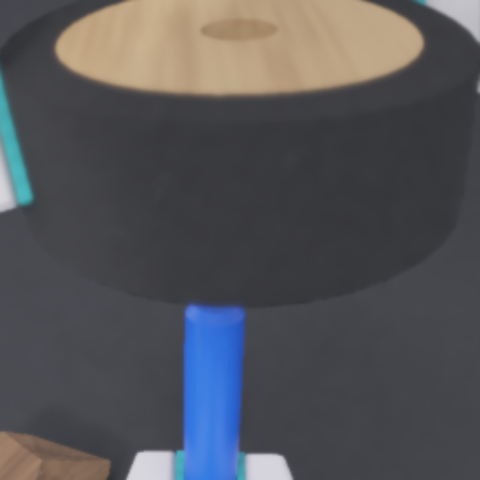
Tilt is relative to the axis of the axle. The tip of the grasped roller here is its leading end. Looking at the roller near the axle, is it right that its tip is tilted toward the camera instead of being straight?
No
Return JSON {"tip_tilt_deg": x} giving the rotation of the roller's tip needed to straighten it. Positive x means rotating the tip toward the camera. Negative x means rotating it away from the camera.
{"tip_tilt_deg": 11}
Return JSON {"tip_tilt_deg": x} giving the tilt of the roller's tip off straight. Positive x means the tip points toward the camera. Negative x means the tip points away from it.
{"tip_tilt_deg": -11}
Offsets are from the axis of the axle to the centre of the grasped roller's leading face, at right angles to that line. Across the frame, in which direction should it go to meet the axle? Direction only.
left
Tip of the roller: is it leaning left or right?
Right.
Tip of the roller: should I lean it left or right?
Left.
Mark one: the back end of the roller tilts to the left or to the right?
left
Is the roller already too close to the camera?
Yes
